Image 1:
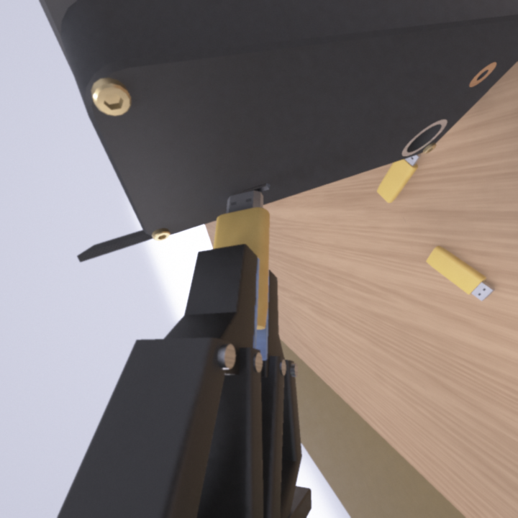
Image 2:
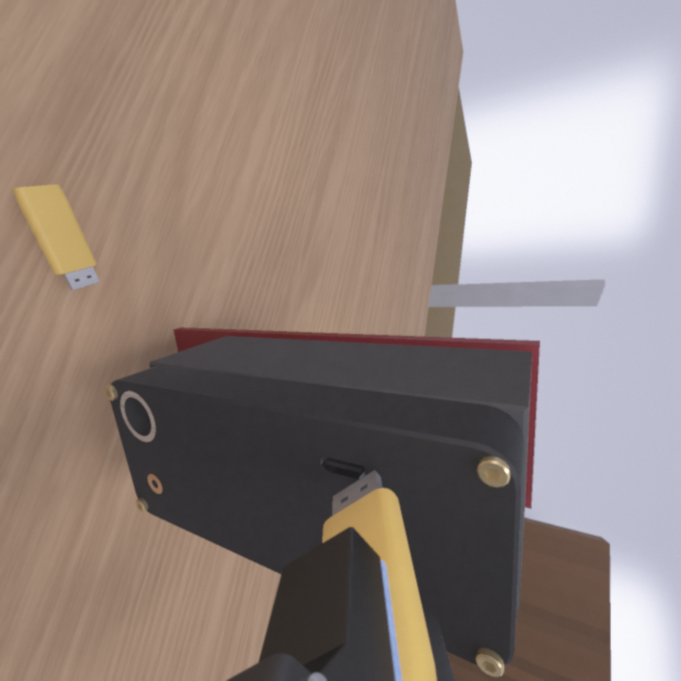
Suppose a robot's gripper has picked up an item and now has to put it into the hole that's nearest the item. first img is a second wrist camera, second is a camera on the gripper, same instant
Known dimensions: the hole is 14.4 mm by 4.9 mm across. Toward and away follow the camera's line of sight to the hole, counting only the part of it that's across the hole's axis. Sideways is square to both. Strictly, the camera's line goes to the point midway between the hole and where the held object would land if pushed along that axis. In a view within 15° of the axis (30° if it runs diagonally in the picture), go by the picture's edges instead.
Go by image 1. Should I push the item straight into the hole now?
No. Swing the item's rear end 25° to the right and 14° away from the viewer, pivoting on its tip. Twist it 31° clockwise, as seen from its rear end. Shift the item 4.7 mm to the right and 5.2 mm away from the viewer. Then push it straight in.
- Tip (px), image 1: (244, 196)
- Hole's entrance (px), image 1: (254, 190)
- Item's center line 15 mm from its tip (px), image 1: (241, 229)
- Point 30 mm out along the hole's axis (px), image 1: (289, 253)
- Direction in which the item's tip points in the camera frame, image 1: [0.04, -0.91, 0.42]
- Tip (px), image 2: (358, 488)
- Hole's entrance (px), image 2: (341, 468)
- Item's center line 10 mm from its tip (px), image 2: (360, 516)
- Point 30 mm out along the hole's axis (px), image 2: (275, 547)
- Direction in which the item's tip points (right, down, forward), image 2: [0.00, -0.28, 0.96]
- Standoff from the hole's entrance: 2.9 mm
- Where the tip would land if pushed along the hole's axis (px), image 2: (363, 481)
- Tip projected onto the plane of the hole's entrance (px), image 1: (241, 190)
